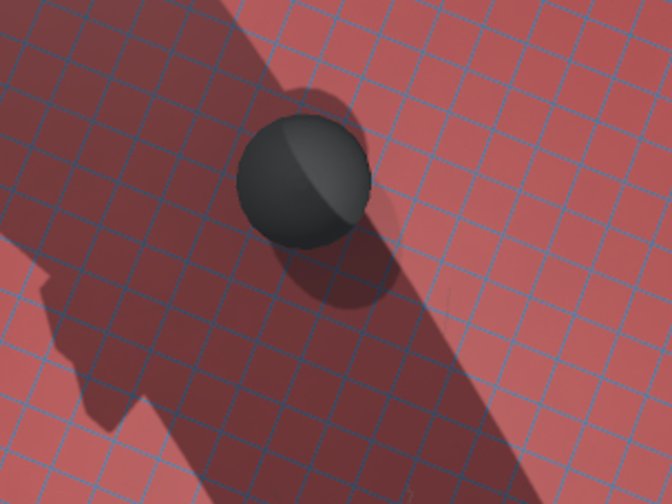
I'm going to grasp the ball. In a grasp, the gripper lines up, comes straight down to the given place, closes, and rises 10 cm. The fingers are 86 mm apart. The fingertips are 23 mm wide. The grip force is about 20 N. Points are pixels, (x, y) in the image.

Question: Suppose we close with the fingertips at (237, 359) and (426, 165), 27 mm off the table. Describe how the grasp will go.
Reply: A finger catches its edge, and pushes it aside.
